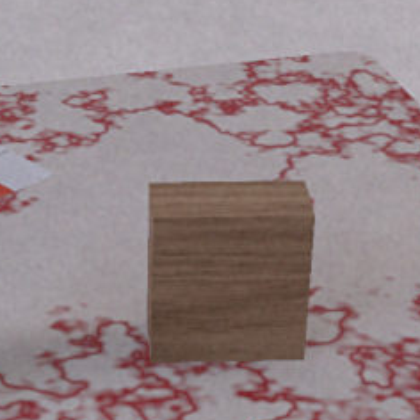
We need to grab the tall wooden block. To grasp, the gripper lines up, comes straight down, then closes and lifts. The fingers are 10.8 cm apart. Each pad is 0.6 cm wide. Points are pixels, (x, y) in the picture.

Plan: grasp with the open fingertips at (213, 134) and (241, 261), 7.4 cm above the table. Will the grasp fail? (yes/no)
yes
